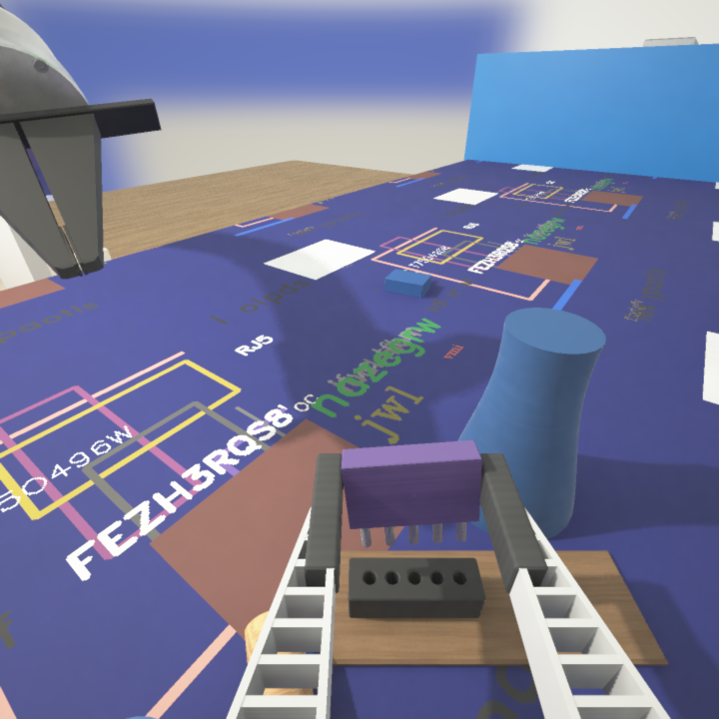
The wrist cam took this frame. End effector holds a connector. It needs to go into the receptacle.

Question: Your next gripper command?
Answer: Swing the connector's top 7 degrees to the right and 7 degrees toward the viewer, pivoting on its lower end. Move the connector 2.0 mm to the right and 3.0 mm toward the viewer. Then guide it straight in.
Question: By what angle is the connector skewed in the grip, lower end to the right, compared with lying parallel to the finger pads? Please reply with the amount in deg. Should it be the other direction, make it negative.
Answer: 5
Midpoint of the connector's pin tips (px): (413, 540)
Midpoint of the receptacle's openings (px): (414, 577)
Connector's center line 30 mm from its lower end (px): (410, 471)
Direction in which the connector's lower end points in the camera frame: [0.09, 0.90, 0.42]
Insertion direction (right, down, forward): [0.00, 0.83, 0.55]
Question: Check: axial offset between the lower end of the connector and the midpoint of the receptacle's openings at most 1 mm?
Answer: No
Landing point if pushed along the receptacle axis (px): (410, 568)
